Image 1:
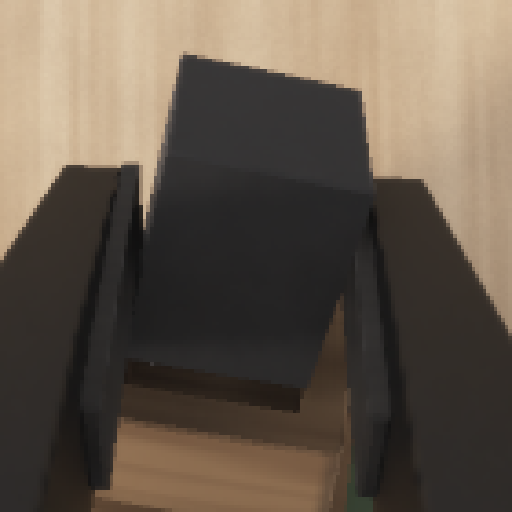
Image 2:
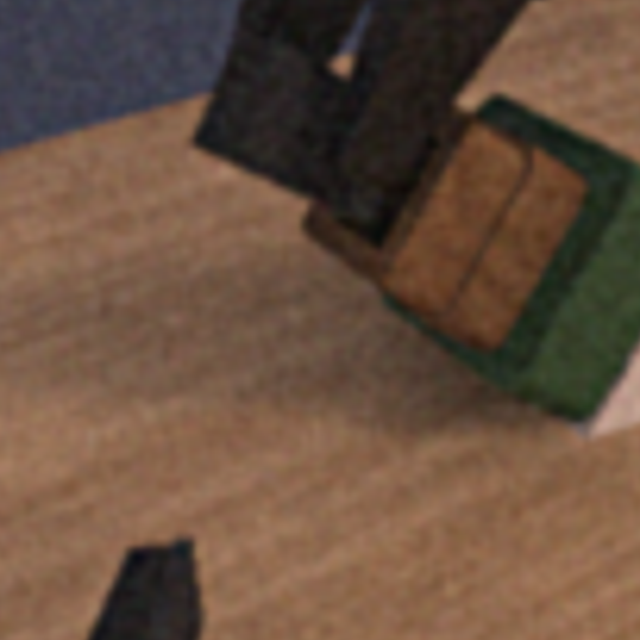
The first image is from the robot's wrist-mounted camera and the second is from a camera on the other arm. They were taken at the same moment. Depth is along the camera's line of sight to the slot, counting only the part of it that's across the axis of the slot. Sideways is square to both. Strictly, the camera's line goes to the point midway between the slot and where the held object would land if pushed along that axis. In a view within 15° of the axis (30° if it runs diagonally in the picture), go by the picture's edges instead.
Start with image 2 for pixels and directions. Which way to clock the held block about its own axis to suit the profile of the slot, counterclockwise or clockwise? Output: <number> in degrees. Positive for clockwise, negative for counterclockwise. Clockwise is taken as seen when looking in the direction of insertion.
7
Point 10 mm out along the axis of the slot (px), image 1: (225, 266)
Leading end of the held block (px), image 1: (218, 315)
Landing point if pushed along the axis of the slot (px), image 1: (216, 340)
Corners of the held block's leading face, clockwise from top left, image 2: (364, 102), (417, 115), (369, 226), (319, 207)
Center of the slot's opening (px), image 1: (218, 333)
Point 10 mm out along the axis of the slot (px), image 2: (335, 153)
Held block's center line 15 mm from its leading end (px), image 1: (247, 208)
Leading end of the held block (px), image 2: (366, 163)
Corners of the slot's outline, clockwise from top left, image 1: (148, 262), (316, 290), (298, 413), (109, 381)
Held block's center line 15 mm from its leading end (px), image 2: (293, 125)
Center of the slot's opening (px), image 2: (379, 178)
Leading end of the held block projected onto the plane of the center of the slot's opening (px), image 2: (383, 172)
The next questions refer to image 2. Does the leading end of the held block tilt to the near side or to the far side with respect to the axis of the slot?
Near side
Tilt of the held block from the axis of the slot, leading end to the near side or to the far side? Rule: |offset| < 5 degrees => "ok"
Near side
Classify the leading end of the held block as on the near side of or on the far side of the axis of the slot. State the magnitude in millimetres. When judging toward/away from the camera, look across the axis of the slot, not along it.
0.1 mm to the near side
